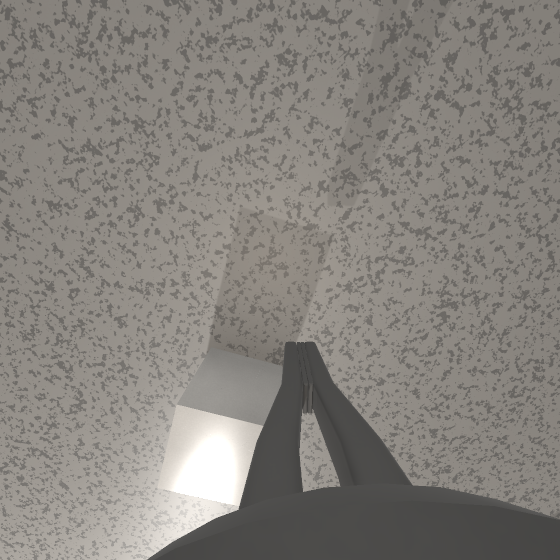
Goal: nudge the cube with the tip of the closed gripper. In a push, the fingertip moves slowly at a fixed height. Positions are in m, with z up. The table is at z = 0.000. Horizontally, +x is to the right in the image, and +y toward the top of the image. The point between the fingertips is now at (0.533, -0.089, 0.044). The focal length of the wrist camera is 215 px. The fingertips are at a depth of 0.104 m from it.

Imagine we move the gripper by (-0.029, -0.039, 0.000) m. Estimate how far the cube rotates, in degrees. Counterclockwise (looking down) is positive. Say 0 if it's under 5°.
0

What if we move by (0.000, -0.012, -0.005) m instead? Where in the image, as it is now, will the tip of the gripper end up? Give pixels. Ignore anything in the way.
(298, 369)

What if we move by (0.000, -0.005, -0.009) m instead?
(298, 352)
